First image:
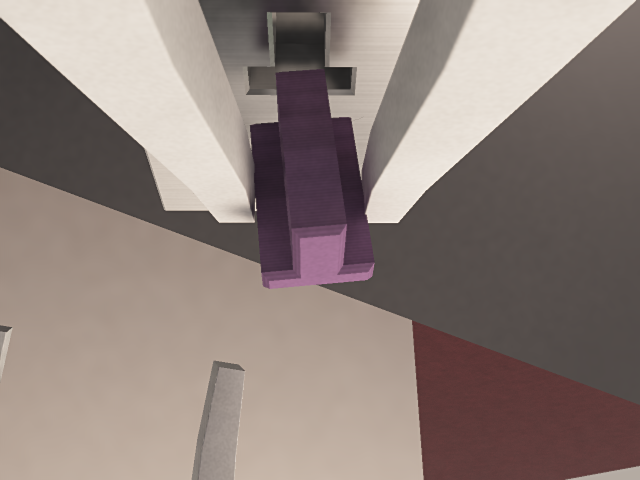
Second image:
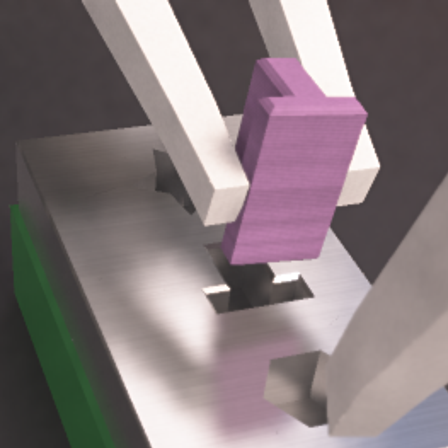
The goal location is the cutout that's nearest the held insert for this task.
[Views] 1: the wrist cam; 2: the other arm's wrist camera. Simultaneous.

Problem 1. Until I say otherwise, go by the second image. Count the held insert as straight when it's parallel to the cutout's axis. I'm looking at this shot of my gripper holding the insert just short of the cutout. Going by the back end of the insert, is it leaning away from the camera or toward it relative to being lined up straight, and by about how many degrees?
Away from the camera, 2°
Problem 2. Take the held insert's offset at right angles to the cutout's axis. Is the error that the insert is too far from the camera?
No
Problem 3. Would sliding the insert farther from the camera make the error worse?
No
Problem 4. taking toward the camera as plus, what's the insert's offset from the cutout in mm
+1 mm
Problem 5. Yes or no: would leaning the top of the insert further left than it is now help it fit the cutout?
yes
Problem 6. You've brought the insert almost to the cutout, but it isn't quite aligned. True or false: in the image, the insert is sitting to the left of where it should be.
False
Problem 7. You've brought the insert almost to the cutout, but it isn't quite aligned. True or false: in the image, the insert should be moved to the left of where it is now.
True
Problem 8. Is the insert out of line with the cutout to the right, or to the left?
right
